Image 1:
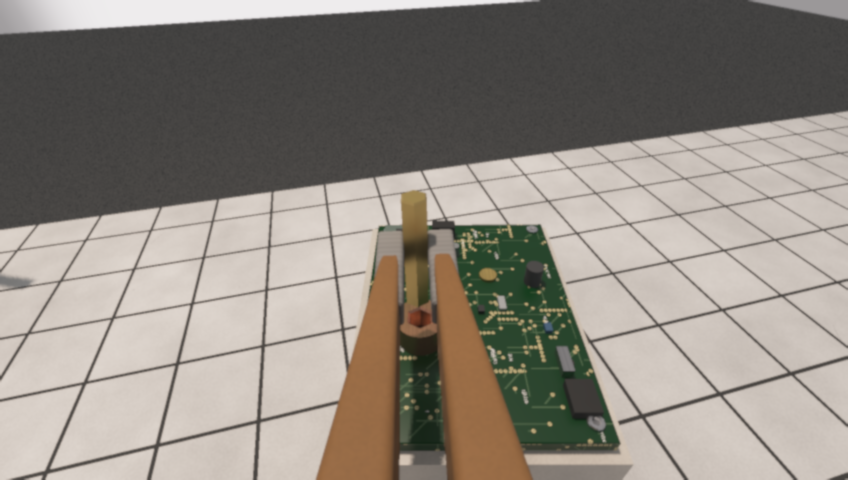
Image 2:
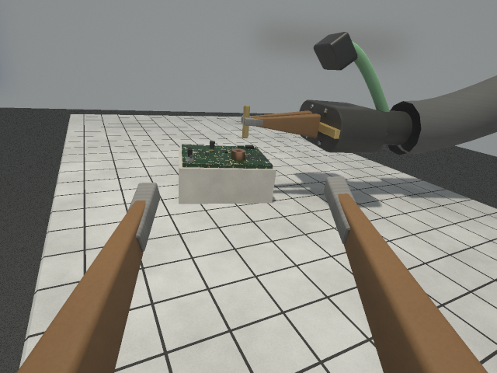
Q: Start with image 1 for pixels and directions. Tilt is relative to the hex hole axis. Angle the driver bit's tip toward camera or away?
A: away

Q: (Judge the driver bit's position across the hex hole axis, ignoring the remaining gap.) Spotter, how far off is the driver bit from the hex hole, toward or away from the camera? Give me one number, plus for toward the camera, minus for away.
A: +6.1 mm

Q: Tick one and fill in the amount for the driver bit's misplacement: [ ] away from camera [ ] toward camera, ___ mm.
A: Toward camera, 6.1 mm

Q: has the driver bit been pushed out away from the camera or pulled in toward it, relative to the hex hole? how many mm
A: pulled in toward the camera, 6.1 mm

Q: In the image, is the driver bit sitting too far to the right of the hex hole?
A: No
